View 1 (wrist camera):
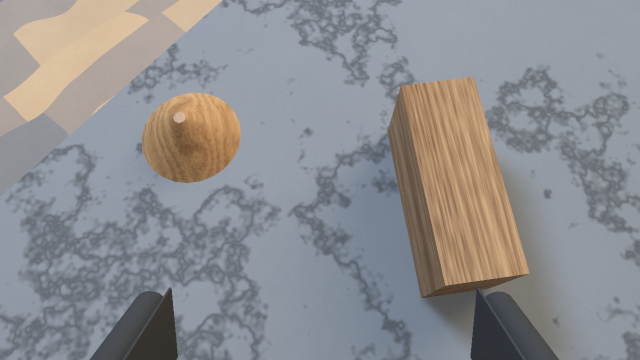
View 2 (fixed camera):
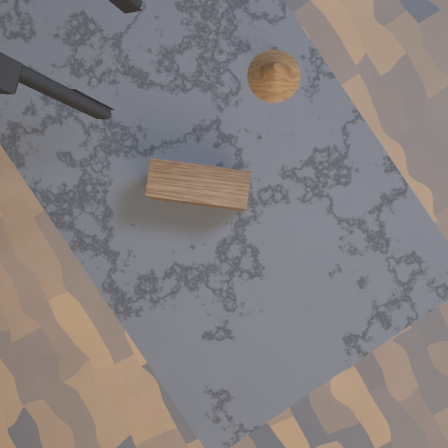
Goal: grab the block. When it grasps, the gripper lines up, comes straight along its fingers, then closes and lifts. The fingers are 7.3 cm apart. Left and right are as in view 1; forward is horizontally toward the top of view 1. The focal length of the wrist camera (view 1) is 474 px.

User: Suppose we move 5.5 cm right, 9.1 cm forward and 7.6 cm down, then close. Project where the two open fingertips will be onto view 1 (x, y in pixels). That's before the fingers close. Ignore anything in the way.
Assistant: (362, 124) and (521, 124)

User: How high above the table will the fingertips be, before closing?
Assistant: 6.2 cm

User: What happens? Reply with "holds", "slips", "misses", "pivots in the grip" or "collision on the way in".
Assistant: misses

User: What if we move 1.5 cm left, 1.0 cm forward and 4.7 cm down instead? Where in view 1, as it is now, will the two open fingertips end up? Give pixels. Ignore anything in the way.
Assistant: (175, 299) and (386, 299)

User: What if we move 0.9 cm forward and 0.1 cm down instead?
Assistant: (180, 284) and (467, 285)
